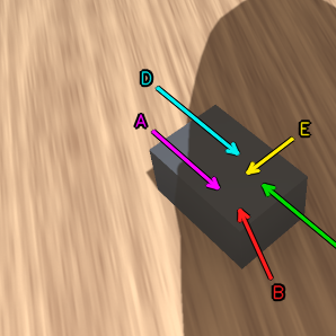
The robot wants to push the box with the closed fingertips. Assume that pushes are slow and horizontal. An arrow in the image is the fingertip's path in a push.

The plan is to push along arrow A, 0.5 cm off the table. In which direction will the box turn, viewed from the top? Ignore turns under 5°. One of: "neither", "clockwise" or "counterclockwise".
neither
